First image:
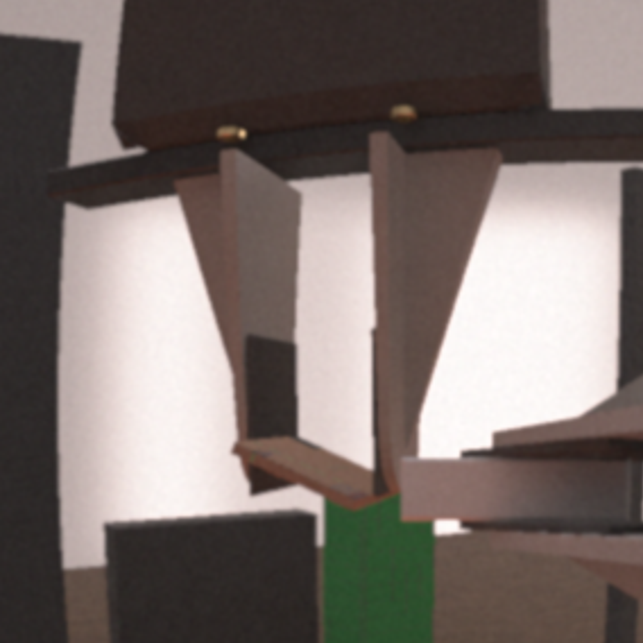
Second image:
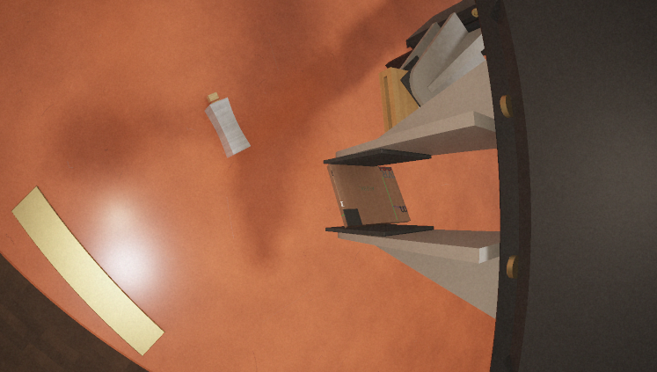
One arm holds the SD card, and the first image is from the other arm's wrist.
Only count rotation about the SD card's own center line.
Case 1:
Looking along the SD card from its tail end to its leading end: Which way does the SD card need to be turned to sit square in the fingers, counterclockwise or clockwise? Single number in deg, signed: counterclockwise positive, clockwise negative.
-24
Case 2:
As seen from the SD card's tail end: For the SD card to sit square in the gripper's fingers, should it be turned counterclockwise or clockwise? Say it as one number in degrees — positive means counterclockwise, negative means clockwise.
-24
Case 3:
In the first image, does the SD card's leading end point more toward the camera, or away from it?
Toward
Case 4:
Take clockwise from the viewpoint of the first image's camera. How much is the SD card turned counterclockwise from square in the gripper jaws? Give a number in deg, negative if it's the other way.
-24
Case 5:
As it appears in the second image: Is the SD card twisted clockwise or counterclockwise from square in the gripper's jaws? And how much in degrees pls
24° counterclockwise
